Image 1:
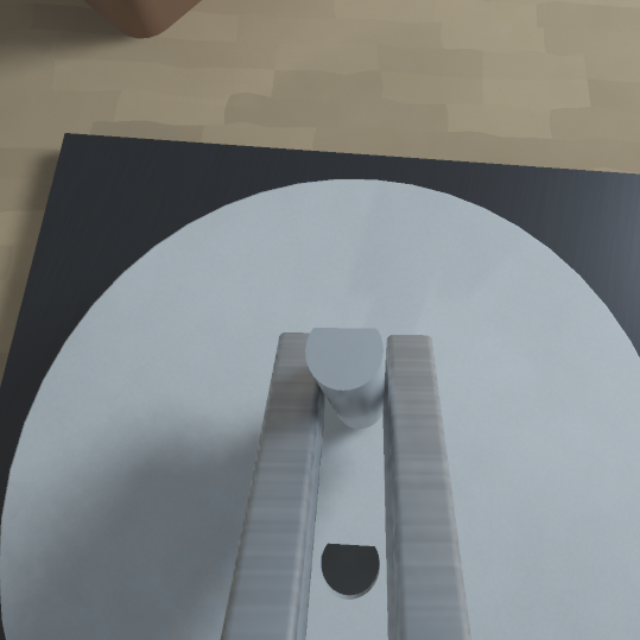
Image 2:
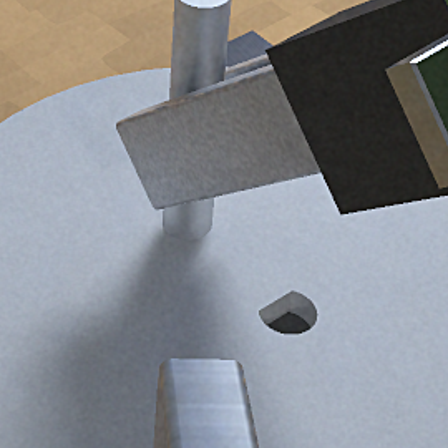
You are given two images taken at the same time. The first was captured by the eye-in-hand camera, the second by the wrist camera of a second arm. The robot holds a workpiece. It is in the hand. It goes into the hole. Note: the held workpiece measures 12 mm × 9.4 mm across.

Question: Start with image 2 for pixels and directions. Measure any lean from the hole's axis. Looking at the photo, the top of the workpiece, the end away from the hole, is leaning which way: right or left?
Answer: left
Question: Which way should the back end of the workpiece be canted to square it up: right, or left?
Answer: It should be canted right.
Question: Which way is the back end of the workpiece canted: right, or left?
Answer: It's canted left.
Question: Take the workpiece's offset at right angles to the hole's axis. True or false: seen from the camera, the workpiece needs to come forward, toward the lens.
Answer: True
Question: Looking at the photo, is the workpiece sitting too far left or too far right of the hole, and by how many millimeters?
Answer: Too far left, 25.8 mm
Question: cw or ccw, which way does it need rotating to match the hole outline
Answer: cw
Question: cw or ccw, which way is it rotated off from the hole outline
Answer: ccw
